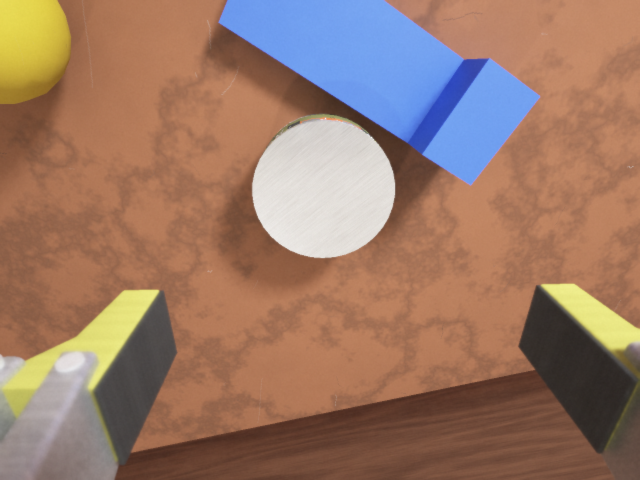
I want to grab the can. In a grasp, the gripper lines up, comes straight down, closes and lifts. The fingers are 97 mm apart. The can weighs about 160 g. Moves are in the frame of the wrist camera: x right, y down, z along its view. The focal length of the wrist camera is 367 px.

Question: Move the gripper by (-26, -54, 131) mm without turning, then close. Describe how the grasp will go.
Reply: A finger hits the can on the way in.

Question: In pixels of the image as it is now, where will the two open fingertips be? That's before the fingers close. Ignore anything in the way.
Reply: (215, 188) and (369, 187)

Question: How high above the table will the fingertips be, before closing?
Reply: 21 mm

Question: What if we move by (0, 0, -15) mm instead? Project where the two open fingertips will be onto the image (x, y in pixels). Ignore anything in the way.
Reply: (145, 336) and (561, 329)

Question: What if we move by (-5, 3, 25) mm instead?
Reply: (186, 314) and (470, 310)

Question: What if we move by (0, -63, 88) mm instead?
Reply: (241, 160) and (430, 159)

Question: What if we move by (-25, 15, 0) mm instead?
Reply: (79, 376) and (435, 370)

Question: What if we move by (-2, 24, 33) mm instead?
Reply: (202, 368) and (469, 363)
